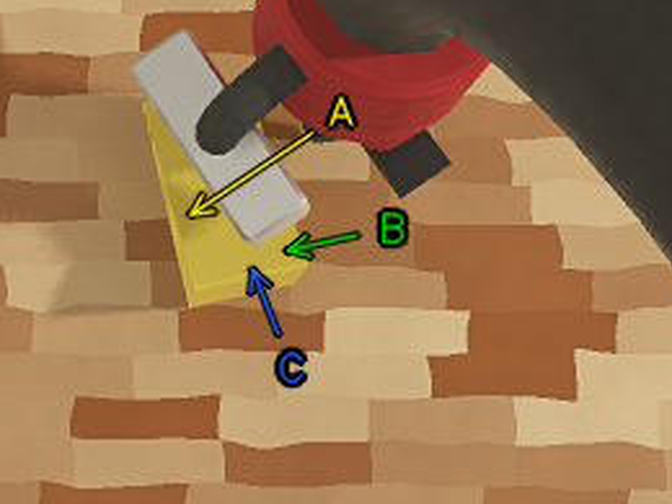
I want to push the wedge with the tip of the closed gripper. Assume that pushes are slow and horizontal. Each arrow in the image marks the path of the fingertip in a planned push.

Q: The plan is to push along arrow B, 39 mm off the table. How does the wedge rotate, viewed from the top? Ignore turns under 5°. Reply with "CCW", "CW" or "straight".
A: CW
